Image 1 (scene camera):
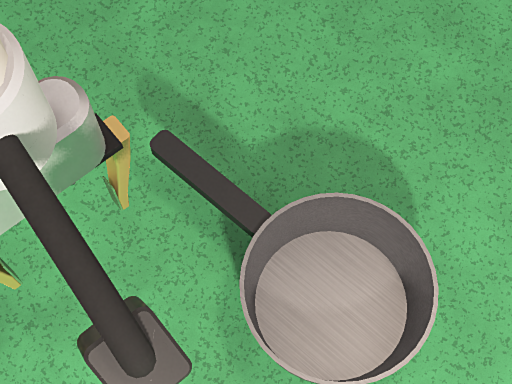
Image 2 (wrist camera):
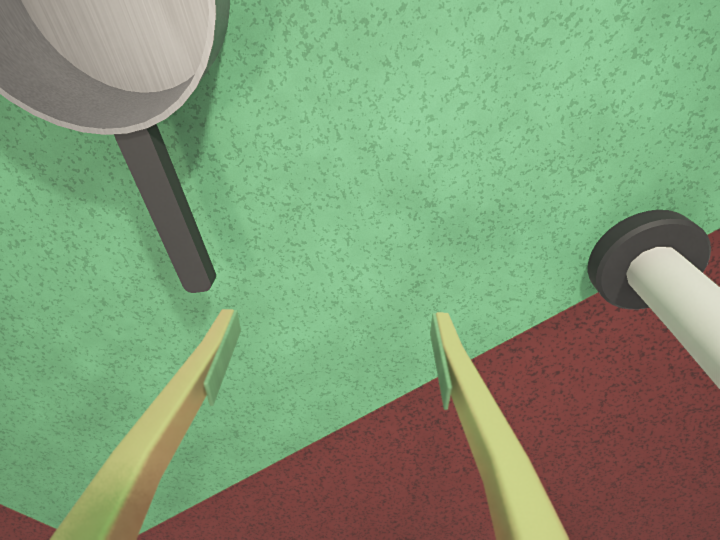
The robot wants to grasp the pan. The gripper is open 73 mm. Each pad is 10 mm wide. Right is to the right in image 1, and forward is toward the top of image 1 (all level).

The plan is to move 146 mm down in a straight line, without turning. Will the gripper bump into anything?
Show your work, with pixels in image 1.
Path of the gripper's tip: (68, 240) to (108, 298)
Height above the table: 198 mm to 53 mm
Nothing is in the way.
Answer: No
